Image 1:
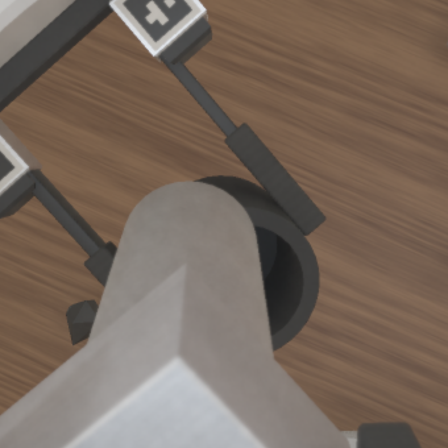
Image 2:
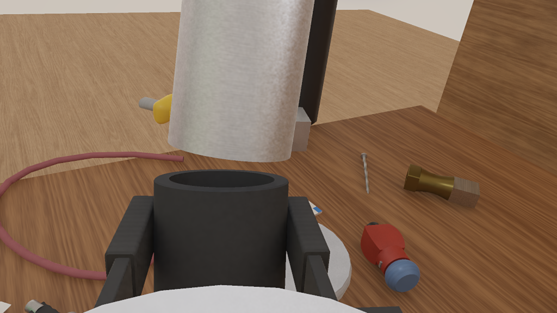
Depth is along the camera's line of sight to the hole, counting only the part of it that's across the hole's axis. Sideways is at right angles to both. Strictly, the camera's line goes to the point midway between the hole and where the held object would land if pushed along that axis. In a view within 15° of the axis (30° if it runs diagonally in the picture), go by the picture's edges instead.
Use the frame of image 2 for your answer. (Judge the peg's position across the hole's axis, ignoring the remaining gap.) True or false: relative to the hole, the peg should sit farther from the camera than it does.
True
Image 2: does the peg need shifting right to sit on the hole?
no
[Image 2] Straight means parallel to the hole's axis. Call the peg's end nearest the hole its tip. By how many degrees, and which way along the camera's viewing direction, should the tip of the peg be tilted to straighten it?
5° toward the camera
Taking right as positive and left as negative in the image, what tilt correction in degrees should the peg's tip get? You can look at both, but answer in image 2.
6°
